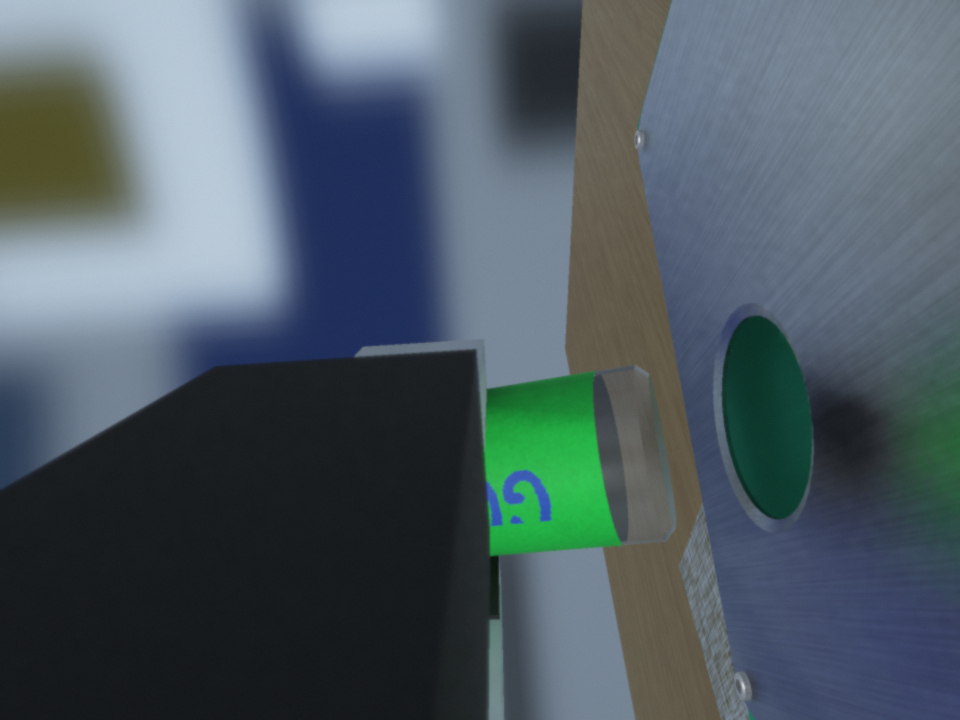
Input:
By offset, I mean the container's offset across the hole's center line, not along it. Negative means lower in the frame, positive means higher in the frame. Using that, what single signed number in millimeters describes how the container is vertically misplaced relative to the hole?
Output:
-4.4 mm
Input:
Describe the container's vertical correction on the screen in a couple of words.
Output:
Move it up
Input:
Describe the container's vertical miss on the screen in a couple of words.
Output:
Too far down
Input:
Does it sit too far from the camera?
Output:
Yes.
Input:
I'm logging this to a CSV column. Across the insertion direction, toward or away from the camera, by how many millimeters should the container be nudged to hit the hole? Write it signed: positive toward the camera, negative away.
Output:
5.1
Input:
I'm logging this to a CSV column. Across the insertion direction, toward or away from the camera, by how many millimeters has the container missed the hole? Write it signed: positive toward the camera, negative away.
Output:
-5.1
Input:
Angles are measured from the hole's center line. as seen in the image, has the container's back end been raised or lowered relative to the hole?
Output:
it's been lowered.
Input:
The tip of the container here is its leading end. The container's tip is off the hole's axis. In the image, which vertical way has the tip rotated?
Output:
Up
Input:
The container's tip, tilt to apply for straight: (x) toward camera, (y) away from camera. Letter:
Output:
y
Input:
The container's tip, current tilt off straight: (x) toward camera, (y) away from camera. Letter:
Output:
x
